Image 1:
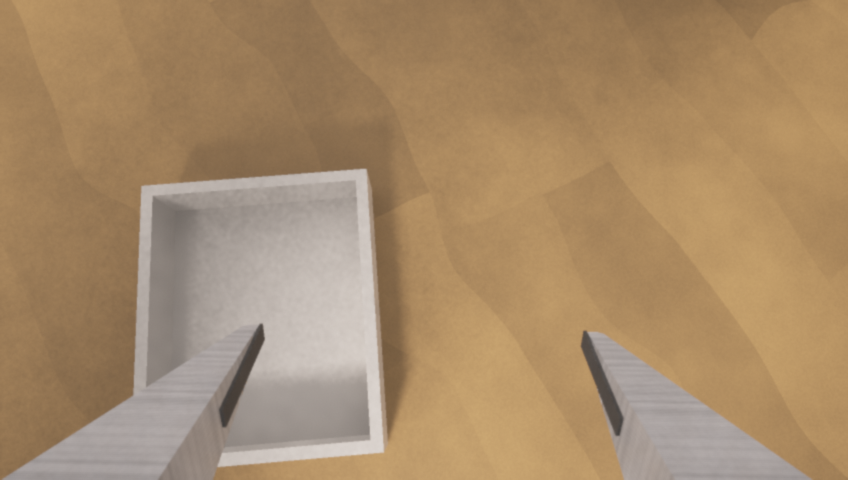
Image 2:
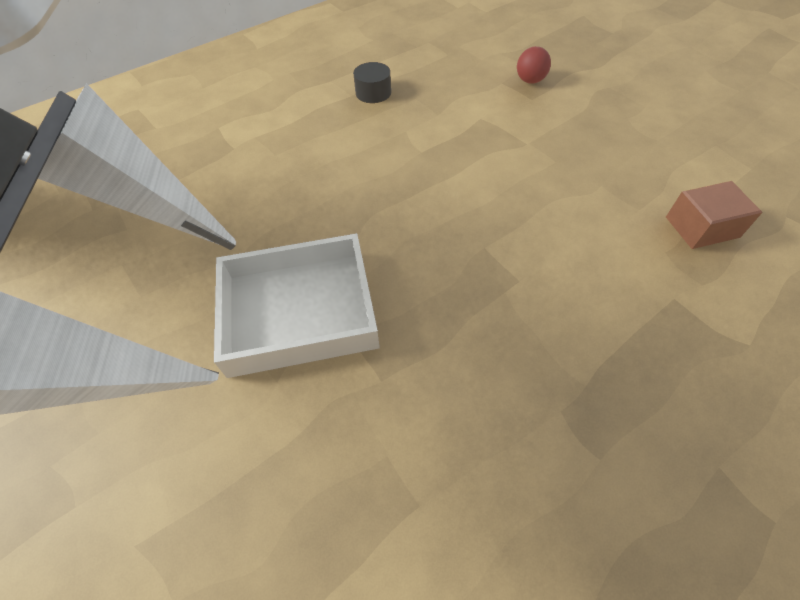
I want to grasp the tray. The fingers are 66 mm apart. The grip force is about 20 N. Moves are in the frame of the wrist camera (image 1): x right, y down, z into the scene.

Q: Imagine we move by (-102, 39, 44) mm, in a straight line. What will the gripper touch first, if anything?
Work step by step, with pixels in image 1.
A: Path of the gripper's tip: (422, 334) to (69, 443)
Height above the table: 94 mm to 42 mm
Nothing is in the way.
Answer: Nothing

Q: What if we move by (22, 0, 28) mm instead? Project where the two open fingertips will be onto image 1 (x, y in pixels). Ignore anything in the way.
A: (378, 313) and (635, 319)

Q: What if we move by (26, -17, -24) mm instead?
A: (381, 250) and (780, 258)
